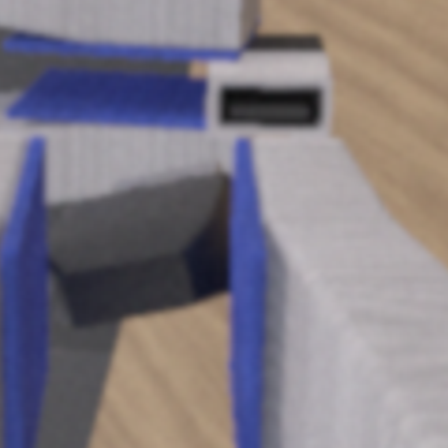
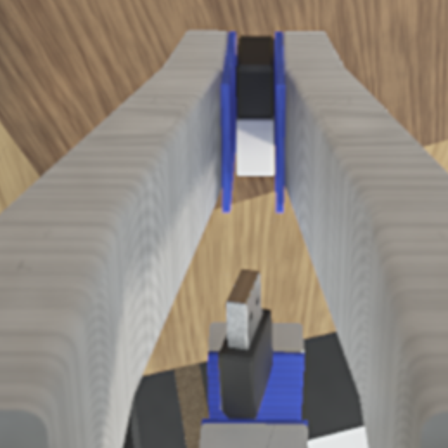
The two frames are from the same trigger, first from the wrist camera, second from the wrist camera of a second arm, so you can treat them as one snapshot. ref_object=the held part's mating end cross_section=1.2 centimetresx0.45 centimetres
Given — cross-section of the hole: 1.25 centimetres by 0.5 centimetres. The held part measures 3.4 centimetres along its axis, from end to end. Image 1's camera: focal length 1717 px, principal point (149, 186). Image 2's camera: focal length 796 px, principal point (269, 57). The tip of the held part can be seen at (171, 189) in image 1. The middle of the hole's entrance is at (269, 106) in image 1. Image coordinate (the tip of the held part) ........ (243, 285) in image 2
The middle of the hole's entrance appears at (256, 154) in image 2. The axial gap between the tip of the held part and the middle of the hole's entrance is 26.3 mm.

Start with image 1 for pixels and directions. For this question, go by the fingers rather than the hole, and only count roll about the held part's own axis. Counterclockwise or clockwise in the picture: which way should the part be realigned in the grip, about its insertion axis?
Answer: clockwise

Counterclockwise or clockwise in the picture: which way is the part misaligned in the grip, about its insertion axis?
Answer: counterclockwise

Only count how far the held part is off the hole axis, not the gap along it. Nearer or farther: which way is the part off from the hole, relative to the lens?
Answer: Farther

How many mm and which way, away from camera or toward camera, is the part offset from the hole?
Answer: 2.4 mm away from the camera.

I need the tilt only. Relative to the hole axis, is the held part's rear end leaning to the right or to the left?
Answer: Left

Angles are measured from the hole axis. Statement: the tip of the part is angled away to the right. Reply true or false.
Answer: true

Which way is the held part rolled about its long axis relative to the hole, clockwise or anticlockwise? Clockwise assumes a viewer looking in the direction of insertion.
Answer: Anticlockwise

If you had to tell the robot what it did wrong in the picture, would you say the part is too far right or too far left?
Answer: I'd say it's too far left.

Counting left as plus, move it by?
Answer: -11.3 mm

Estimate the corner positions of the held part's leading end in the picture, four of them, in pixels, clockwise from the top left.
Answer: (113, 180), (220, 159), (229, 198), (123, 219)

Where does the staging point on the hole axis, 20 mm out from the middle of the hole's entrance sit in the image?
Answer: (274, 152)

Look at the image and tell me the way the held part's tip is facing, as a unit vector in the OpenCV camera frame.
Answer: [0.13, -0.27, 0.95]

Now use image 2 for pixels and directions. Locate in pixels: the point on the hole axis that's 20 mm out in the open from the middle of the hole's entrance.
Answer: (256, 229)

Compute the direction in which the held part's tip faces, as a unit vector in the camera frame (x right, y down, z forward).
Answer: [-0.02, -0.93, -0.37]

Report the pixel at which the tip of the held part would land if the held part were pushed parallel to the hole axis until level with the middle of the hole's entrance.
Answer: (242, 185)

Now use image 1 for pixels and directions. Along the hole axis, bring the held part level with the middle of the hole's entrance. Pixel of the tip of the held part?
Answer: (177, 124)

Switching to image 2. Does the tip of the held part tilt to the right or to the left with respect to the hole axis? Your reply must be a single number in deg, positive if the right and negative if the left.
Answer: -2

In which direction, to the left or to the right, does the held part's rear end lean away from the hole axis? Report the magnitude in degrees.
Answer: Right, 2°
